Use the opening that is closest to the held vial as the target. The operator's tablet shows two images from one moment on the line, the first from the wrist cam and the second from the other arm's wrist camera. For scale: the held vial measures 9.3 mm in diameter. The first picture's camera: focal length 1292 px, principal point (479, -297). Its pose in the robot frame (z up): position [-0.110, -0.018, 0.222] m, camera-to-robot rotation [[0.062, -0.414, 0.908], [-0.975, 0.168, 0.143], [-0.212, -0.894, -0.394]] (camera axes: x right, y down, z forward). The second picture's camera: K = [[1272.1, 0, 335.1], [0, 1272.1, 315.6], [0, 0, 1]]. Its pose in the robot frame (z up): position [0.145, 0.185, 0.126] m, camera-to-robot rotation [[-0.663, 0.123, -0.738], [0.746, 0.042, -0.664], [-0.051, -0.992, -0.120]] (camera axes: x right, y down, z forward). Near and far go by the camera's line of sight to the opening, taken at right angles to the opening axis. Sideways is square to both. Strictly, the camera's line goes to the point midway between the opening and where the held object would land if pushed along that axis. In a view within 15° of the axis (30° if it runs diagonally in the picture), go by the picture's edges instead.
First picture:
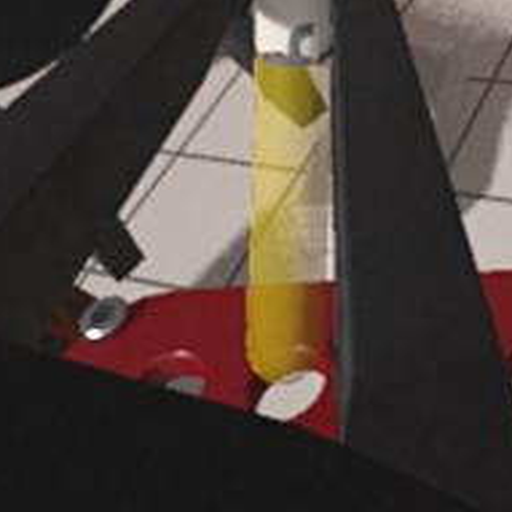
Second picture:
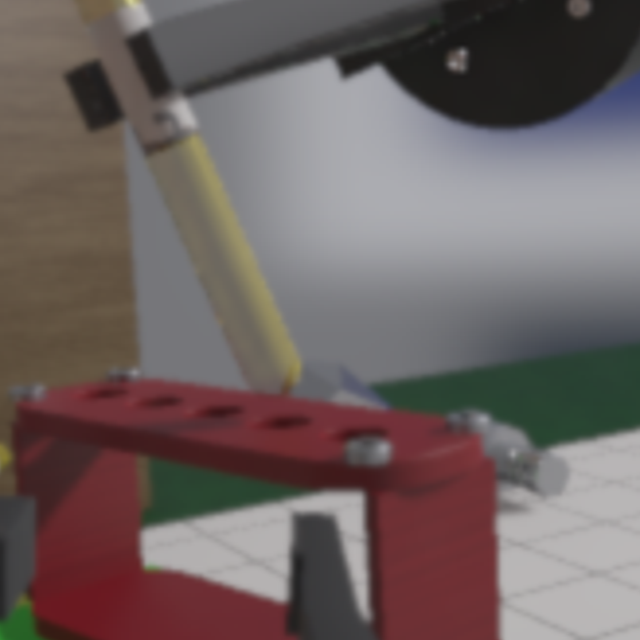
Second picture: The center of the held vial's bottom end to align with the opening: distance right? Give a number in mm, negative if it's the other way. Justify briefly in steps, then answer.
Bottom at (282, 394), opening at (280, 422)
Gap along the axis ≈ 4.1 mm
Pushed straight in, it lands at (283, 418)
Its miss has a component of 3.6 px right
Scale that way ≈ 6.21 px/mm
Offset = 3.6 / 6.21 = 0.6 mm
Answer: -0.6

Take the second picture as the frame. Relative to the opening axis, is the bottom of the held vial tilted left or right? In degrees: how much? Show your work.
Bottom at (282, 394)
50 mm back along its center line: (154, 106)
If it were straight, that would be at (264, 80)
The difference has a component of 111.5 px left
At about 6.39 px/mm, that's 111.5 / 6.39 = 17.4 mm
Its back end leans asin(17.4 / 50) = 20° that way, so its bottom points right
Answer: right, 20 degrees

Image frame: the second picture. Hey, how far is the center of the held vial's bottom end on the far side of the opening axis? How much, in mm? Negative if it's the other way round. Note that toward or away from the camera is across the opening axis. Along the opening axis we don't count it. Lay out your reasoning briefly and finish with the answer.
The second picture: bottom at (282, 394), opening at (280, 422)
The first picture: bottom at (283, 374), opening at (285, 382)
Let g be the gap along the axis, d the offset away from the second picture's camera, and s the offset to the right in the second picture
s ≈ 0.6 mm
In the second picture it looks 4.5 mm out along the axis: 0.98 g + 0.2 d = 4.5
In the first picture it looks 0.9 mm out along the axis: 0.69 g - 0.7 d - 0.2 s = 0.9
Solving: g = 4.1 mm, d = 2.6 mm
Answer: +2.6

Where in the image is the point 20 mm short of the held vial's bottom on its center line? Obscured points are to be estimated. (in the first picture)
(289, 228)

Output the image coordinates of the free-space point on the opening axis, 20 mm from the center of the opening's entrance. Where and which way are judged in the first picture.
(241, 268)

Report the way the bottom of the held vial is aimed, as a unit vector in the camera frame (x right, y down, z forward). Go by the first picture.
[-0.06, 0.98, 0.18]

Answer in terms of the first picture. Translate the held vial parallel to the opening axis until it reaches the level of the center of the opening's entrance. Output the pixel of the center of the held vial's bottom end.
(292, 397)

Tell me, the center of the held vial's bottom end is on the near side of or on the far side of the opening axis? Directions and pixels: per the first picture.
near side

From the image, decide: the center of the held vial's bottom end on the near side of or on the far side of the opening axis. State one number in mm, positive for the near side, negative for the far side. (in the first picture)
+2.6

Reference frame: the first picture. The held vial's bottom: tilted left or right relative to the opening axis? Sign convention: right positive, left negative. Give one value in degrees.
-20
